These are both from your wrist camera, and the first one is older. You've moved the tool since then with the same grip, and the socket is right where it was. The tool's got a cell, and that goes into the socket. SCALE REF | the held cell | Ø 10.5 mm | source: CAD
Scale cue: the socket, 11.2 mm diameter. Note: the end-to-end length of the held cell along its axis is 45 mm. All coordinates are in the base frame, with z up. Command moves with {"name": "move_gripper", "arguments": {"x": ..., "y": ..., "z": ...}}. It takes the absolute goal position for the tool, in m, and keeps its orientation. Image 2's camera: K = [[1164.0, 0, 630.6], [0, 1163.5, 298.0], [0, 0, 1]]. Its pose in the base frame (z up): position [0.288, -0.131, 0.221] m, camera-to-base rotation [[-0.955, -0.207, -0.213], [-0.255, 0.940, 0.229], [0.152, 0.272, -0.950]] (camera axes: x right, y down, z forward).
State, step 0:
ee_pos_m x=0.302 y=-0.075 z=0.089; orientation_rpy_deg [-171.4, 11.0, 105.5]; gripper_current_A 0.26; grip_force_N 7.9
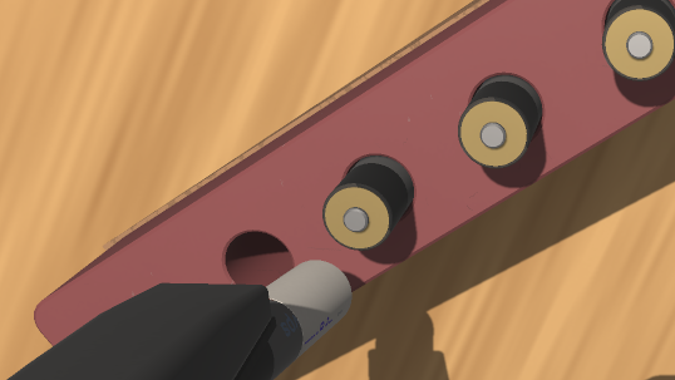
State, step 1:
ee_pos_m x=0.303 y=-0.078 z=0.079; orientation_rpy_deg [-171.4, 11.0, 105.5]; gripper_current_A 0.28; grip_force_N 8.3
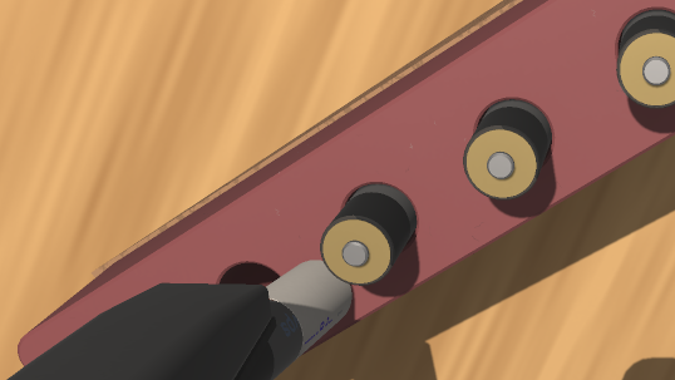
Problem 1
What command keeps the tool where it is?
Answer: {"name": "move_gripper", "arguments": {"x": 0.303, "y": -0.078, "z": 0.079}}
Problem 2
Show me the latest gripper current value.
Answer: 0.28 A
